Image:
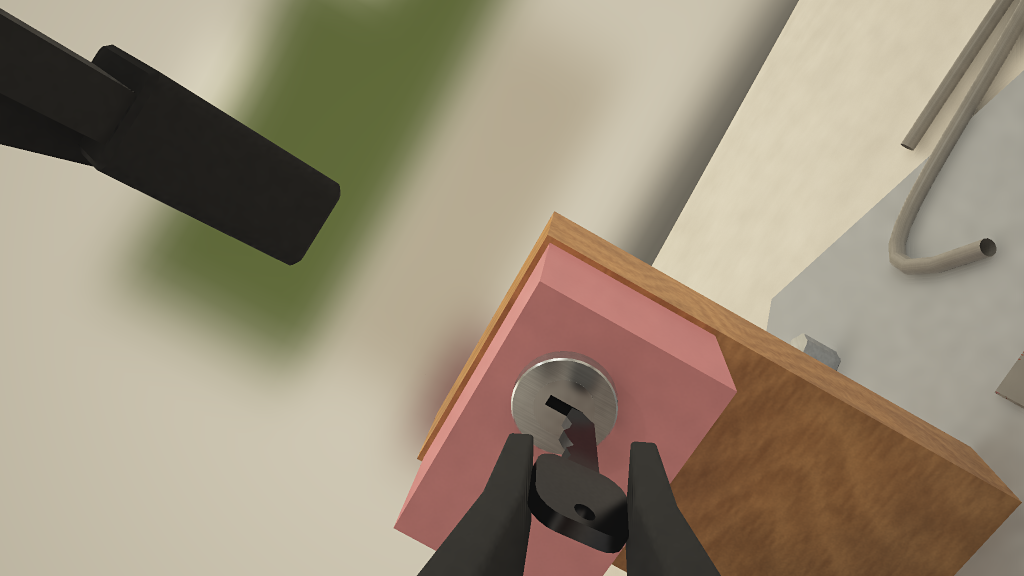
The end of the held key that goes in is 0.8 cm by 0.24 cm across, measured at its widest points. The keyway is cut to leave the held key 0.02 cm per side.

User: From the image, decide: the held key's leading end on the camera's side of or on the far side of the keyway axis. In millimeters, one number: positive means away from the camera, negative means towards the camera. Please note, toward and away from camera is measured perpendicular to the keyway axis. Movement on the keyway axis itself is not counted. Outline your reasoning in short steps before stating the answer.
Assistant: Tip at (574, 414), keyway at (563, 408)
Gap along the axis ≈ 7.7 mm
Pushed straight in, it lands at (575, 399)
Its miss has a component of 10.2 px towards the camera
Scale that way ≈ 4.03 px/mm
Offset = 10.2 / 4.03 = 2.5 mm
Answer: -2.5

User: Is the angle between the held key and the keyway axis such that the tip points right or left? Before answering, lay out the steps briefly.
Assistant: Tip at (574, 414)
30 mm back along its center line: (578, 493)
If it were straight, that would be at (569, 490)
The difference has a component of 9.9 px right
At about 5.63 px/mm, that's 9.9 / 5.63 = 1.8 mm
Its rear end leans asin(1.8 / 30) = 3° that way, so its tip points left
Answer: left

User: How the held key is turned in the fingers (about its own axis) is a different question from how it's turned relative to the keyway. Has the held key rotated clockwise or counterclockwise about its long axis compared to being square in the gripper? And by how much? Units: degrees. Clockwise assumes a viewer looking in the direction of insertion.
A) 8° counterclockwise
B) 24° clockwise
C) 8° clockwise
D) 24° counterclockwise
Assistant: B

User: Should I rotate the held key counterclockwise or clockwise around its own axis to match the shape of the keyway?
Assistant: clockwise

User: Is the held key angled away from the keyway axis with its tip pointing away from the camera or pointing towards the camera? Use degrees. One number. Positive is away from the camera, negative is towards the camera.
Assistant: -1

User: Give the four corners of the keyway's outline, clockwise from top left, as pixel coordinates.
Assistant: (550, 394), (583, 412), (576, 421), (544, 404)

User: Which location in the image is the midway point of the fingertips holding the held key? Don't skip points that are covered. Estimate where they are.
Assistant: (579, 484)

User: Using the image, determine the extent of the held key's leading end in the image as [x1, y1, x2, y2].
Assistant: [567, 407, 582, 421]

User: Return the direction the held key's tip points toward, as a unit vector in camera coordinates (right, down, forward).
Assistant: [0.05, -0.32, 0.95]

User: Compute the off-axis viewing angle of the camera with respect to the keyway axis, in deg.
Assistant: 26

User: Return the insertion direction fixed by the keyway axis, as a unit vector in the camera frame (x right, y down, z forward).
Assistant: [0.11, -0.30, 0.95]
